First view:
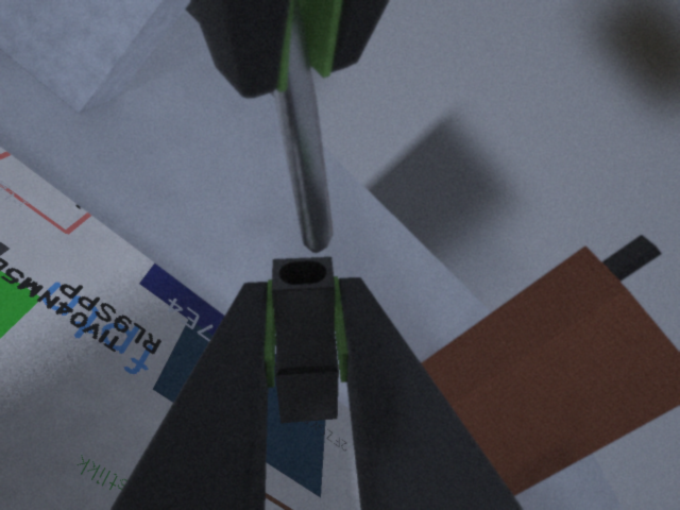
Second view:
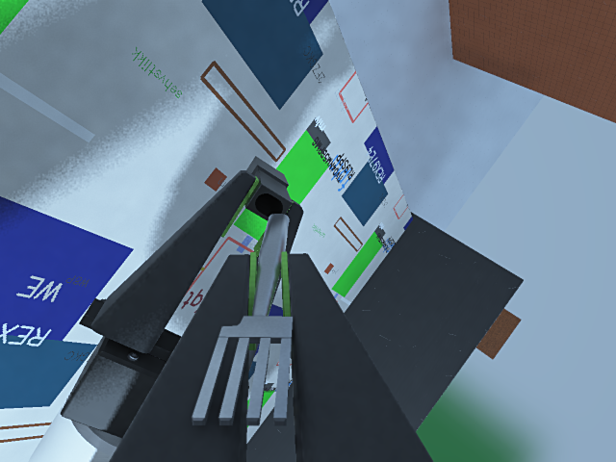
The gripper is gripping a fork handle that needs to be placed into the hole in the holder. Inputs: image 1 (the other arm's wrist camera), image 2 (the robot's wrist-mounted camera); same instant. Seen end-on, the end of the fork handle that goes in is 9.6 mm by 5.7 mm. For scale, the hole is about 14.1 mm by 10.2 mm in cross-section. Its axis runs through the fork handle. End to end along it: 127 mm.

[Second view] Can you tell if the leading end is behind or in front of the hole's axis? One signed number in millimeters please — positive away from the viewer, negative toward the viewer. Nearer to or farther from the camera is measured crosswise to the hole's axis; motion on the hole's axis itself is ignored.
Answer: 4
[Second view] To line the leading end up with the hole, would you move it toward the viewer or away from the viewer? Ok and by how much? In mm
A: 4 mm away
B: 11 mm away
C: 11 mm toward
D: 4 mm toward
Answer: D
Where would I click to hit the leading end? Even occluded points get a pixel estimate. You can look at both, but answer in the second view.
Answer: (279, 217)
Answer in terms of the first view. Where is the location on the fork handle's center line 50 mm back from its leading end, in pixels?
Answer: (292, 78)
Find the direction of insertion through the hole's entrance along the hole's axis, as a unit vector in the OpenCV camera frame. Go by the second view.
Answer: [-0.17, -0.33, 0.93]
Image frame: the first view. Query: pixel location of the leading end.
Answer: (319, 246)
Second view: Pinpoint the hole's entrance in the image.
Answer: (269, 205)
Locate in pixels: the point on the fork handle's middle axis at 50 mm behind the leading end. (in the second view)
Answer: (270, 261)
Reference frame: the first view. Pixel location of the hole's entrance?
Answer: (302, 272)
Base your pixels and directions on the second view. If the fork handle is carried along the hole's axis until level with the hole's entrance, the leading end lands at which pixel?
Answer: (277, 211)
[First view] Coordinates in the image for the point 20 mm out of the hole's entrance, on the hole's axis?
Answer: (300, 217)
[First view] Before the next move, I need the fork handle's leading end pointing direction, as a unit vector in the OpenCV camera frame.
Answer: [0.06, 0.68, 0.73]
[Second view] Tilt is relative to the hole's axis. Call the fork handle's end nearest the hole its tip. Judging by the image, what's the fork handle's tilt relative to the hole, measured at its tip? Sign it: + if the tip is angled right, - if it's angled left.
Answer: 8°
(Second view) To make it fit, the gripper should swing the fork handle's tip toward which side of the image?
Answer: Left
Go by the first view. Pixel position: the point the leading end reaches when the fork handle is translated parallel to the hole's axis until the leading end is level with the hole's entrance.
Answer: (319, 271)
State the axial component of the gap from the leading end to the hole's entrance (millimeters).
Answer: 10 mm
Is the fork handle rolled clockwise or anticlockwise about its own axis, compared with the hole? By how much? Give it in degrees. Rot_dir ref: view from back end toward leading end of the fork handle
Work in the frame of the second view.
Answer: anticlockwise, 34°
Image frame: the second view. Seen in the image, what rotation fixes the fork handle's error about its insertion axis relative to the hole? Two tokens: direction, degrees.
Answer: clockwise 34
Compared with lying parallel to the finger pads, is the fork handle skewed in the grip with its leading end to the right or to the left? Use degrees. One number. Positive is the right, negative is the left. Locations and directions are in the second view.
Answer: 5
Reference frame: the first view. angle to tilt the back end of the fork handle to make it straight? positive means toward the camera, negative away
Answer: -6°
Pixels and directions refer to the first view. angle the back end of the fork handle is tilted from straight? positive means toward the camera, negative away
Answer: +6°
